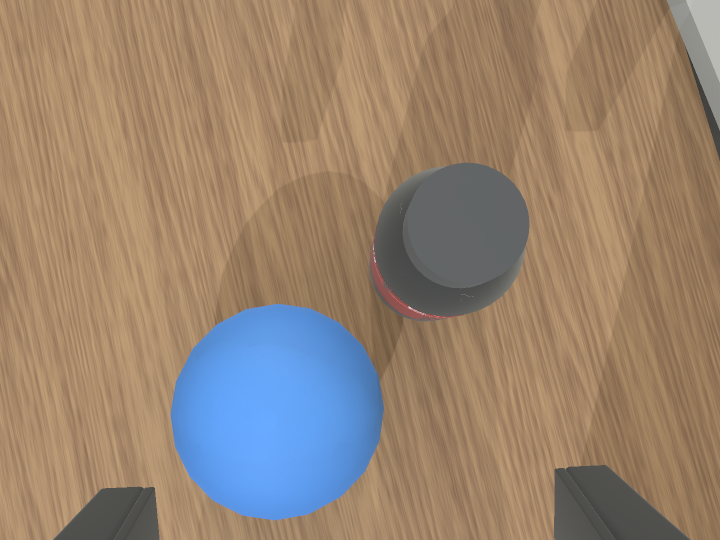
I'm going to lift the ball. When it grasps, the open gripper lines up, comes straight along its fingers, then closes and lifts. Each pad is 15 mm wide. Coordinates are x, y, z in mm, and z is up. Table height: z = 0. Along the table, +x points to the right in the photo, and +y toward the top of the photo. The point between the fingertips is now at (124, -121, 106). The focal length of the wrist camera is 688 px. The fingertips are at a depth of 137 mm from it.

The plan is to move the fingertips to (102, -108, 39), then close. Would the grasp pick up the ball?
Yes

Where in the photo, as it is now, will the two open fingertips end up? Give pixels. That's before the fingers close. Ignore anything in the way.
(147, 416) and (412, 405)

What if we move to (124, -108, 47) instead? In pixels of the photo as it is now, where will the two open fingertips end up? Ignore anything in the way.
(216, 418) and (490, 405)

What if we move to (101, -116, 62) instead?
(117, 458) and (416, 444)

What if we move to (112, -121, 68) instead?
(151, 482) and (461, 467)

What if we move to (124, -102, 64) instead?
(205, 405) and (504, 392)

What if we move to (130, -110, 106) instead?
(188, 462) and (579, 444)

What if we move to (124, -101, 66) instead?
(203, 401) and (506, 388)
